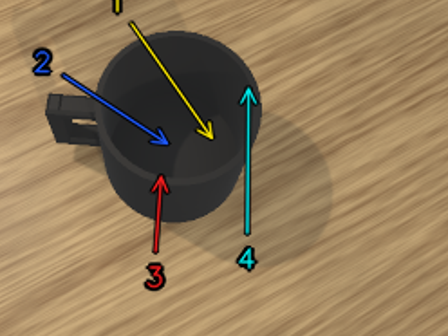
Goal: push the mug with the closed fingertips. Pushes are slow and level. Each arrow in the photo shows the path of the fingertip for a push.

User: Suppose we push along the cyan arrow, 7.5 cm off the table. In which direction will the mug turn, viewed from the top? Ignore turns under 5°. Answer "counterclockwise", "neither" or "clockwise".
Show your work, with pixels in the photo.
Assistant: The push goes from [247, 233] to [248, 88].
In the photo, it goes mostly up.
The center of mass is at [164, 134]. Projected to the push's height, it's at [166, 106].
The push's line passes right of the center of mass.
Pushing up, right of the center of mass, turns it counterclockwise.
Answer: counterclockwise
